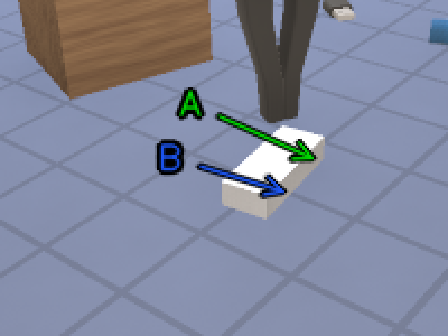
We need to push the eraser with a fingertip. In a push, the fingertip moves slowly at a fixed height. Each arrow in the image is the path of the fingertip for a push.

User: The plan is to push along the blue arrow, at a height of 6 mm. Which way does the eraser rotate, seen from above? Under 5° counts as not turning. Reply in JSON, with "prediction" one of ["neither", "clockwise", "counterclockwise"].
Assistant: {"prediction": "counterclockwise"}

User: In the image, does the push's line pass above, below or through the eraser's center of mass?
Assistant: Below it

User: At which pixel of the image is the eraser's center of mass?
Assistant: (275, 169)

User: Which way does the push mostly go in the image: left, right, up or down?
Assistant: right
